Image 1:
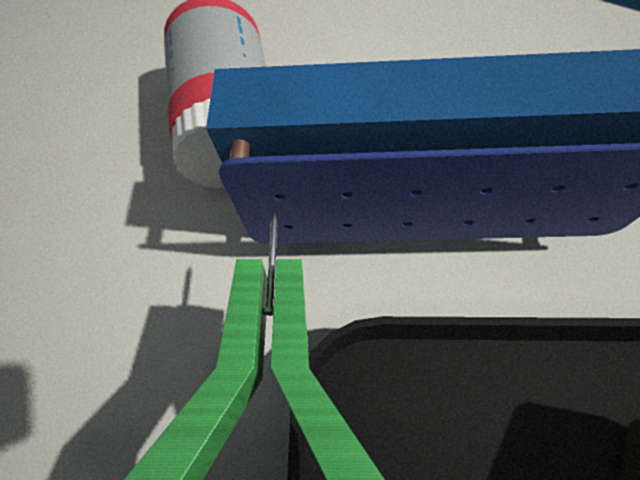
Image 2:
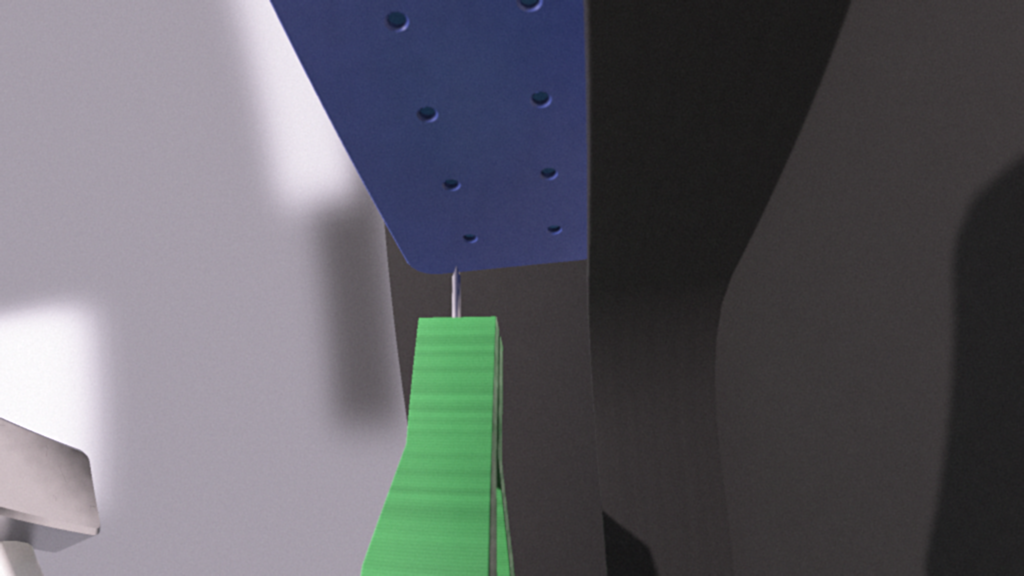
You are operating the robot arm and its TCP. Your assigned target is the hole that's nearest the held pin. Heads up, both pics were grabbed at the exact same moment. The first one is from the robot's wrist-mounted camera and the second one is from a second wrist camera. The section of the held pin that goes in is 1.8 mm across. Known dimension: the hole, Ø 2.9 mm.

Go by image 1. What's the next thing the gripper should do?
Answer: Move the held pin 1.2 mm to the right and 3.0 mm further from the camera. Then guide it straight in.

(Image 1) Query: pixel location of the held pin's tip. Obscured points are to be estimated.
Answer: (274, 212)

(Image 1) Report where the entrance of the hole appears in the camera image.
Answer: (279, 197)

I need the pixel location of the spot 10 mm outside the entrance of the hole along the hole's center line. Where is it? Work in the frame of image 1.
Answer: (278, 227)

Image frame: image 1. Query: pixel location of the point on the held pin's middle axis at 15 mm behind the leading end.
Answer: (272, 262)

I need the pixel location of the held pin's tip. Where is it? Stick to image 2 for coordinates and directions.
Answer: (456, 266)

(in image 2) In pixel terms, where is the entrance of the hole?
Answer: (469, 238)

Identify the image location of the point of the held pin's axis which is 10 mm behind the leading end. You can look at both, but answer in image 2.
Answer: (456, 305)

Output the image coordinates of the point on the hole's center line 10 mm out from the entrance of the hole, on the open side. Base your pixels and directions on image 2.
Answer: (469, 275)

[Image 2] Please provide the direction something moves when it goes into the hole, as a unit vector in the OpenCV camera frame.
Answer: [-0.05, -0.88, 0.47]

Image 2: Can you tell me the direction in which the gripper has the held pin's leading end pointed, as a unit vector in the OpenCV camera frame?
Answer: [-0.05, -0.88, 0.47]

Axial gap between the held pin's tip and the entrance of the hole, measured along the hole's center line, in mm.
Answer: 6.9 mm

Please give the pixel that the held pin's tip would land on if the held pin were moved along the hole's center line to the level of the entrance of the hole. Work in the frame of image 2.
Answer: (457, 241)

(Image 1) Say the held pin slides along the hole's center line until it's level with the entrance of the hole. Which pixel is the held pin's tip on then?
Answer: (275, 191)
